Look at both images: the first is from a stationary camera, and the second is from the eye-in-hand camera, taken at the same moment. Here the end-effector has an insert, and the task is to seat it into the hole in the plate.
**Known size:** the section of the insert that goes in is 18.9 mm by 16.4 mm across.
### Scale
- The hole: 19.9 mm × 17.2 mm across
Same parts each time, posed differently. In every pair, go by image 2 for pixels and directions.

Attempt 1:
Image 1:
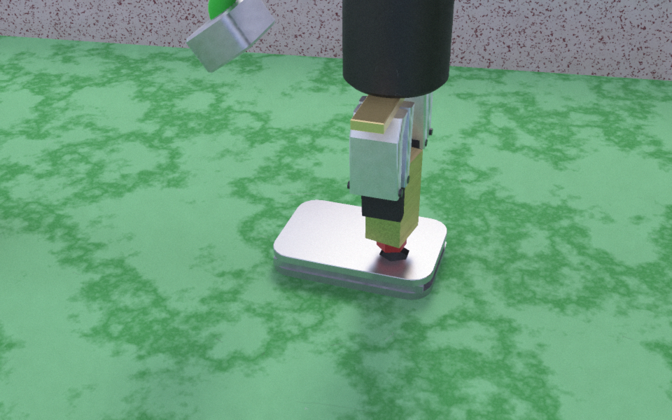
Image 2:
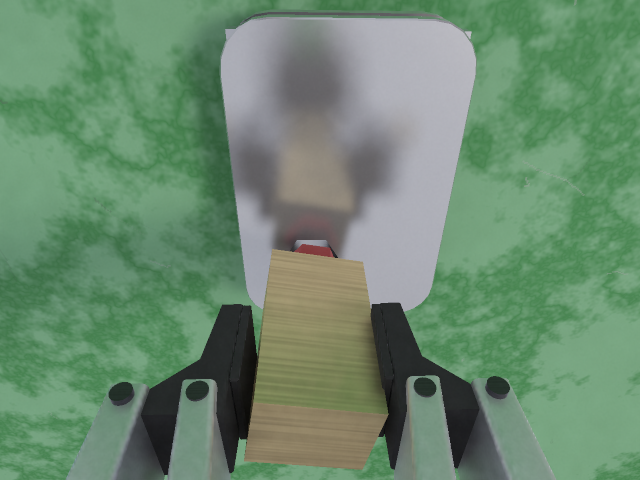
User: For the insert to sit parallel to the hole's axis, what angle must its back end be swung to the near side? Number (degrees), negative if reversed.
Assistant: 0
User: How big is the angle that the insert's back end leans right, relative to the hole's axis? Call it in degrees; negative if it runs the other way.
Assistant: 0
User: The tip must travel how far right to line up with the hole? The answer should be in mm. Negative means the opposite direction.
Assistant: 0.0
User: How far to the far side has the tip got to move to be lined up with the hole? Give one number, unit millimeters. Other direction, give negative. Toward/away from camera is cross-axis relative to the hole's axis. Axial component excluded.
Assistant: +2.2
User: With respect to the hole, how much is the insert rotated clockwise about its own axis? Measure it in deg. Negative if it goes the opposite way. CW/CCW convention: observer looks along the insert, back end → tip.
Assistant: +10
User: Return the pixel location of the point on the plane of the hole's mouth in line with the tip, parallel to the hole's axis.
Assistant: (311, 255)

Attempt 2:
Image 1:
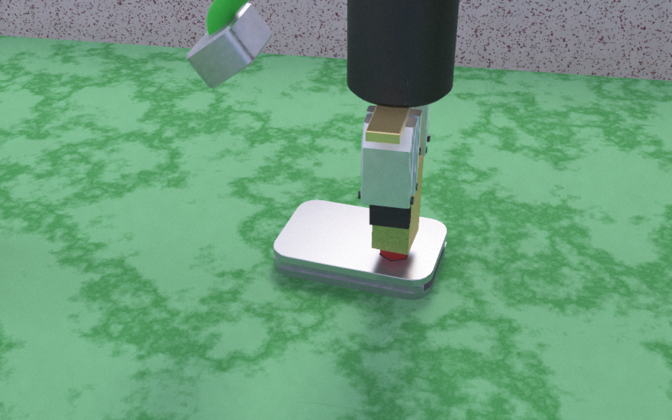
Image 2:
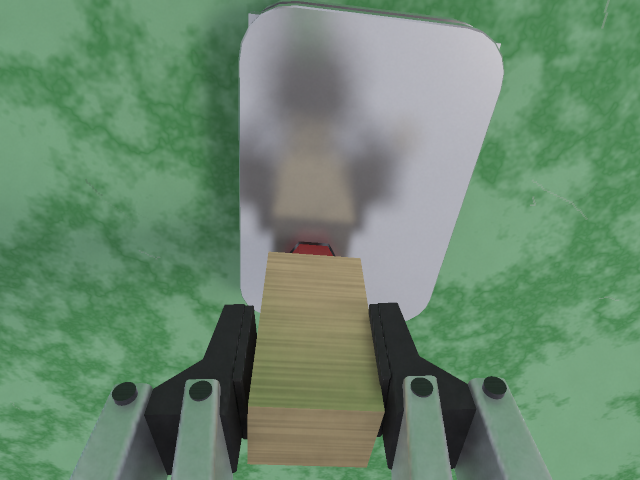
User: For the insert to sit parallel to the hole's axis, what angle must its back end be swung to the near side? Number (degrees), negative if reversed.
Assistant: 0
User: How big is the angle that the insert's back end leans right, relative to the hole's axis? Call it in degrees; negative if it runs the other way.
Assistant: 0
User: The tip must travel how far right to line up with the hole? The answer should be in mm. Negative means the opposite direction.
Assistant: +0.1
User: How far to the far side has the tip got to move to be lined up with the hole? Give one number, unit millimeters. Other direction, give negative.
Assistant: -0.1
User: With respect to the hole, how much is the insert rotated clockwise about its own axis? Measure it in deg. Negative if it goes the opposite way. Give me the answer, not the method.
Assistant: 0
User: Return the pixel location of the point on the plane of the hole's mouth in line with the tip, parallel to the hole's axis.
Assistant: (311, 263)

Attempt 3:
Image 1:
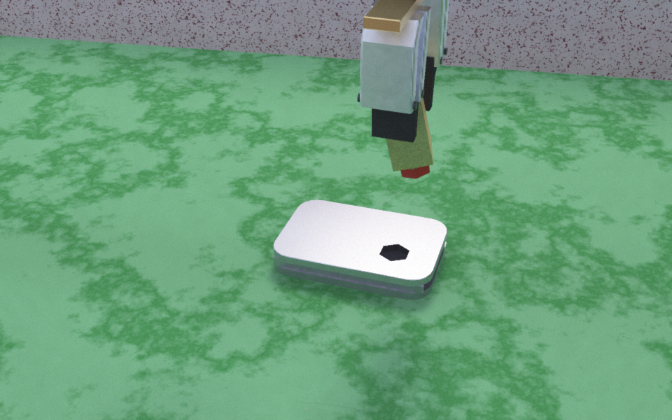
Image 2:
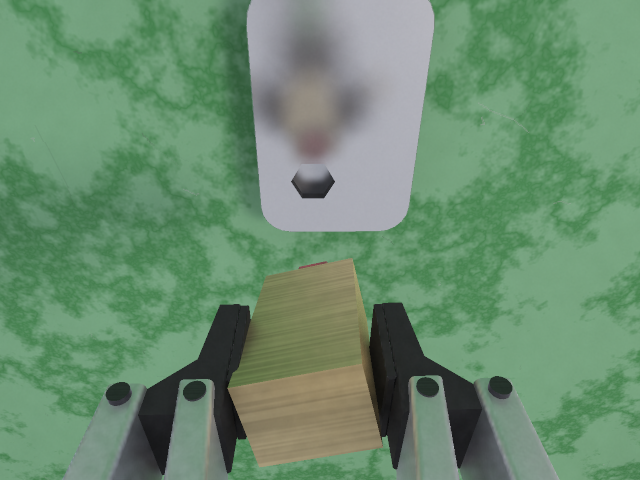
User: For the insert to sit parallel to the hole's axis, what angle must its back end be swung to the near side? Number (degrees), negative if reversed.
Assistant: -13
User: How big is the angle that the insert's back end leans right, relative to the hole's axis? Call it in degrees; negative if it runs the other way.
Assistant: -3
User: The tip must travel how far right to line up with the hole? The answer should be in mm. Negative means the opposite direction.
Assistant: -1.3
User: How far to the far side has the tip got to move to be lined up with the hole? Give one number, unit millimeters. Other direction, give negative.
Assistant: -10.3
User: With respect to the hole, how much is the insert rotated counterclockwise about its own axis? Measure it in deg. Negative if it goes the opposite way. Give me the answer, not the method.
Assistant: +14
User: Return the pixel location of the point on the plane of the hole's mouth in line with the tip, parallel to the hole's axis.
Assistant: (316, 201)

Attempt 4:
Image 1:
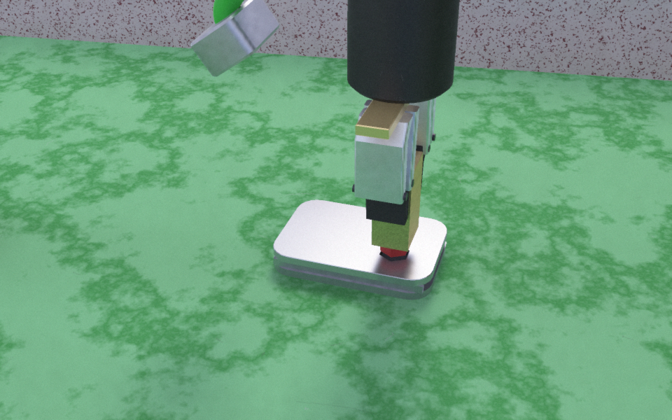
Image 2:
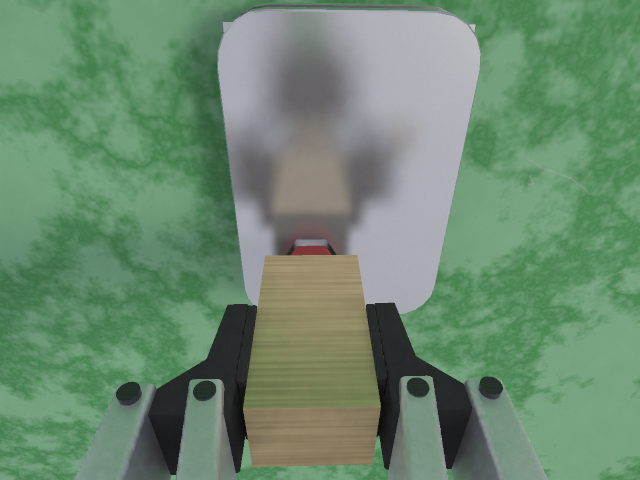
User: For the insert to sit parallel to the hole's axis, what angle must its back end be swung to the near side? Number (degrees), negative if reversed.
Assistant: 0
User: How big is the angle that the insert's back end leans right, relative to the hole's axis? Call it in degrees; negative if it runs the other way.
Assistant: 0
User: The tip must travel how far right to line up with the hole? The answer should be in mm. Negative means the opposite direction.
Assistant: 0.0
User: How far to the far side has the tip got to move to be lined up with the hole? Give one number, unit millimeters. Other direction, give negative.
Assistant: 0.0
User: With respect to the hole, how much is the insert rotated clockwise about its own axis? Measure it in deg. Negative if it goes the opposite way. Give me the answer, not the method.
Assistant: 0
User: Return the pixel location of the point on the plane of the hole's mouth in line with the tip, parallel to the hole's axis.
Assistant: (311, 260)

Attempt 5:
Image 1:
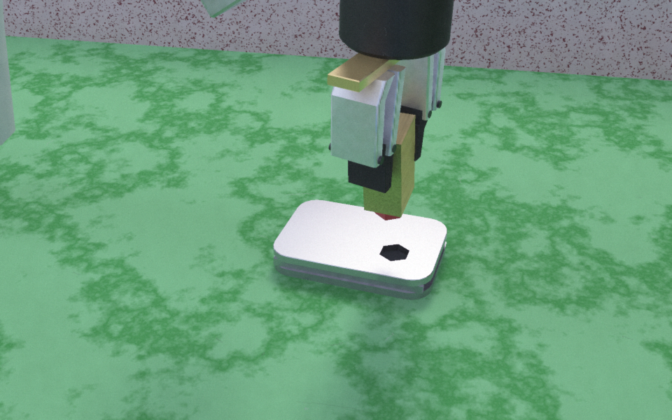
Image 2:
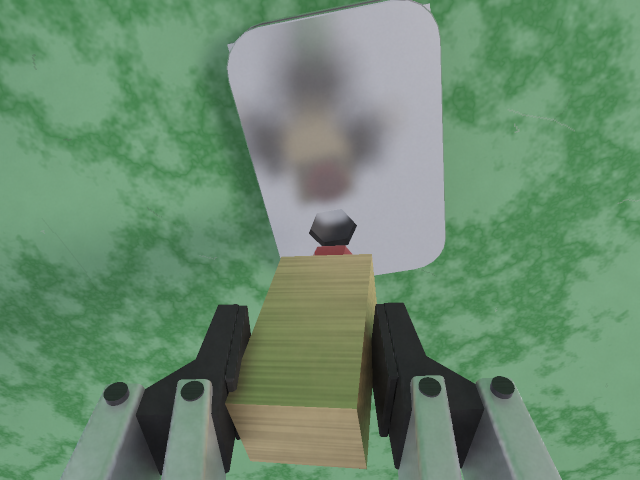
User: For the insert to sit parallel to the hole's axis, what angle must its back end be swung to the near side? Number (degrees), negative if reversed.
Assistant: +1
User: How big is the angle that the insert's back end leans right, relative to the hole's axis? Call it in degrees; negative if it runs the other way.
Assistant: -10
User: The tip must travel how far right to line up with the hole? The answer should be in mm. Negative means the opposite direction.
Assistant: +0.3
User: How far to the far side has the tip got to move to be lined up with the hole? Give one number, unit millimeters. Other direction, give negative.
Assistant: +4.1
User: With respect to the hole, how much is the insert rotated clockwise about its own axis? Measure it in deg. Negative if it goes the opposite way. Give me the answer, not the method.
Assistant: +2
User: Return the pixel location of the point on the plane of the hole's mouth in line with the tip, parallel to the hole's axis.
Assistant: (331, 220)

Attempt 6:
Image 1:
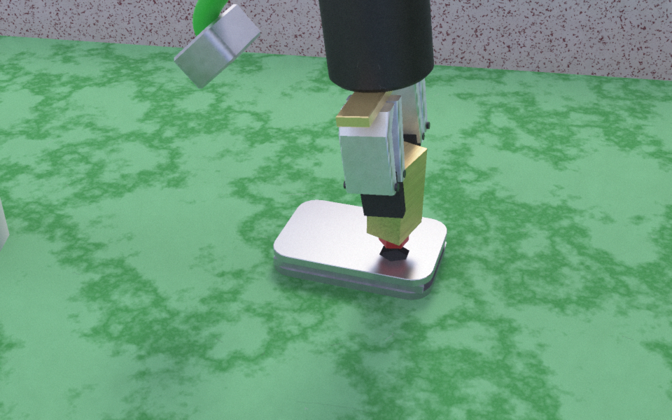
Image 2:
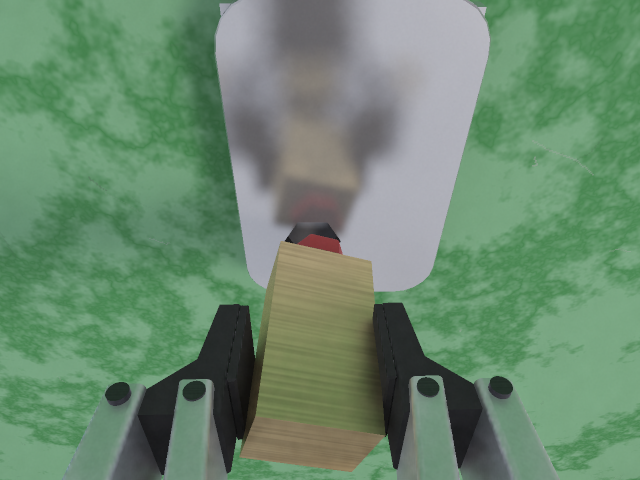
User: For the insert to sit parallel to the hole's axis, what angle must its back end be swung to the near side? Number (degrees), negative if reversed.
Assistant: +1
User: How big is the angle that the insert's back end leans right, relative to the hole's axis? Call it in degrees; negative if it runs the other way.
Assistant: -3
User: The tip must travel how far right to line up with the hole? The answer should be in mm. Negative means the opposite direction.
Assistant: -1.8
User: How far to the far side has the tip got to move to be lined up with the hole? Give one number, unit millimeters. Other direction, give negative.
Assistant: +1.3
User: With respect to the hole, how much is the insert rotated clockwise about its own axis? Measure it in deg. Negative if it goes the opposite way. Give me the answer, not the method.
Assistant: +15
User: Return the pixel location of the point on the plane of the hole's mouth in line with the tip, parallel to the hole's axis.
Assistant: (317, 238)
